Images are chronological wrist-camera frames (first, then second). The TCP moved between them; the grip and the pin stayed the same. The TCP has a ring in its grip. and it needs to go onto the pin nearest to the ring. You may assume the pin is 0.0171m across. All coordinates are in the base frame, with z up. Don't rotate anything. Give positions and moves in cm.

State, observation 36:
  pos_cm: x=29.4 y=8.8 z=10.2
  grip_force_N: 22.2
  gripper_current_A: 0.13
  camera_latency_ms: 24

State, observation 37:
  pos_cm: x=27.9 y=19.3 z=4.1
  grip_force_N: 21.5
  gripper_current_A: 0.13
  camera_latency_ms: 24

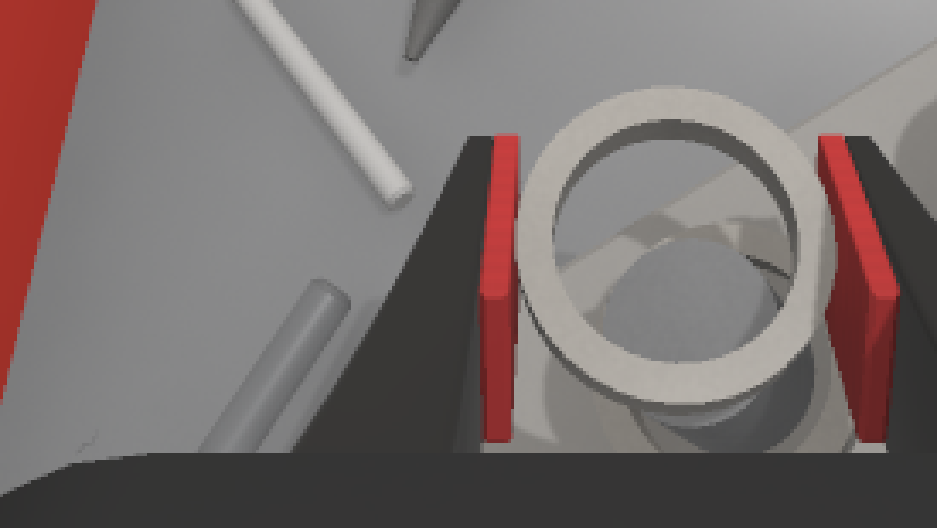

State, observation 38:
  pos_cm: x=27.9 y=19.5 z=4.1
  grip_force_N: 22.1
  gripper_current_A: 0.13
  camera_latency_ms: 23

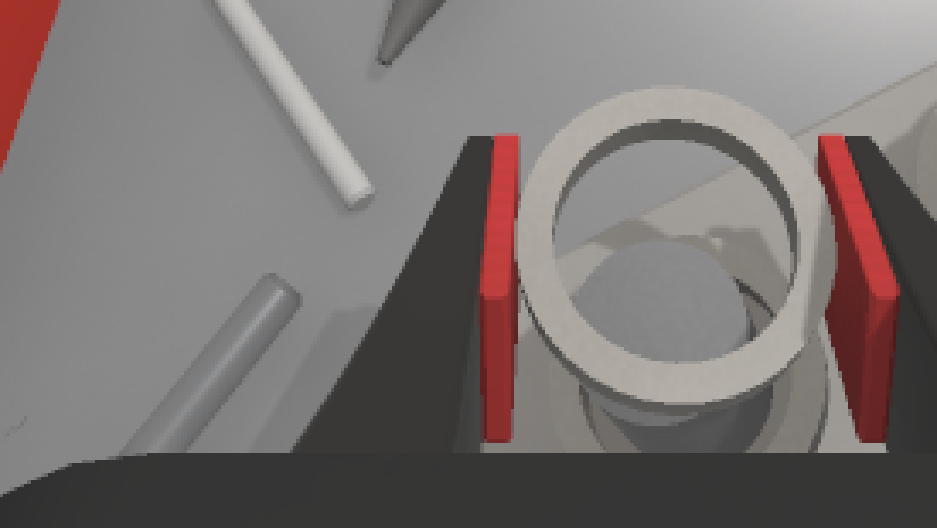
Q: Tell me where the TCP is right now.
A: x=27.9 y=19.5 z=4.1
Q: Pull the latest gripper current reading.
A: 0.13 A
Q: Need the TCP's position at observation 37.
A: x=27.9 y=19.3 z=4.1
